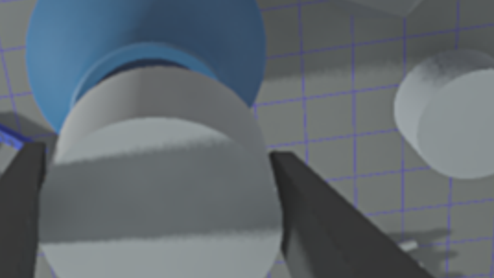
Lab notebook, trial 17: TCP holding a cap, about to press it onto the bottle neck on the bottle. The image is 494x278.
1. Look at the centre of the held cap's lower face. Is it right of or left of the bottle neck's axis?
right

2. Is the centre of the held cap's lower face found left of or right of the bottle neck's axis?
right
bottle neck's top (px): (150, 121)
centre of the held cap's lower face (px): (160, 164)
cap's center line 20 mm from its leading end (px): (157, 216)
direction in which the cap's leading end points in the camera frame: [0.11, -0.44, 0.89]
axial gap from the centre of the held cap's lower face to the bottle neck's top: 22.9 mm
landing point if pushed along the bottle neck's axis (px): (155, 120)
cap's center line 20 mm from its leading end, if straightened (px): (165, 213)
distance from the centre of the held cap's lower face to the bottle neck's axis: 1.2 mm
